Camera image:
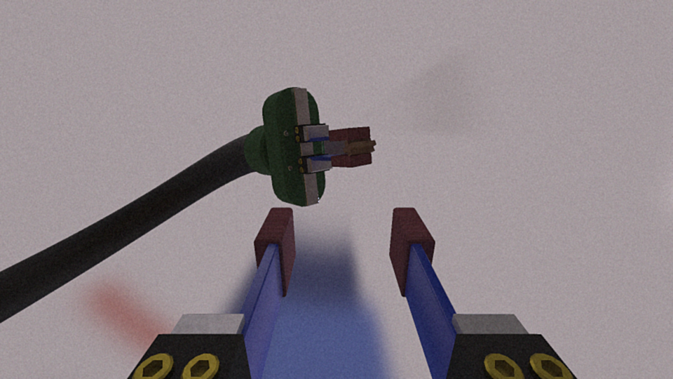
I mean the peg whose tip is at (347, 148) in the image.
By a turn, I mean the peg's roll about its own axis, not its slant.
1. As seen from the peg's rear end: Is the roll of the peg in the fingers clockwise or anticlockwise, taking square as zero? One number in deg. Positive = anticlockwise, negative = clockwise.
-21
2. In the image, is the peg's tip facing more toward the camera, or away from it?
toward
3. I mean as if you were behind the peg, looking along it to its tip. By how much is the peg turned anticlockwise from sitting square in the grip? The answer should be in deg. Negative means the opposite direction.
-21
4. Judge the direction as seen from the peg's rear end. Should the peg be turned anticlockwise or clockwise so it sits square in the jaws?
anticlockwise
